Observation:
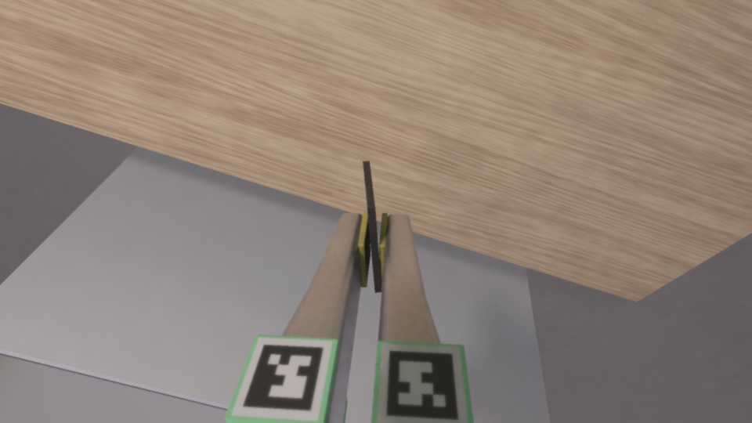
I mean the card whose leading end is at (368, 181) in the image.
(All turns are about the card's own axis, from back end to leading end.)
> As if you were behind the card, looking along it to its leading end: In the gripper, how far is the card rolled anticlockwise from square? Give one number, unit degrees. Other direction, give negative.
-8
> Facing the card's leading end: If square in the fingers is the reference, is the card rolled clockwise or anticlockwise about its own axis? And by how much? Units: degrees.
Anticlockwise, 8°
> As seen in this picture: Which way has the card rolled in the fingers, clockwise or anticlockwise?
Anticlockwise
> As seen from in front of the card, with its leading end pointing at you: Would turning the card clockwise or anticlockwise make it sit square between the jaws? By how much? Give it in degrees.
Clockwise, 8°
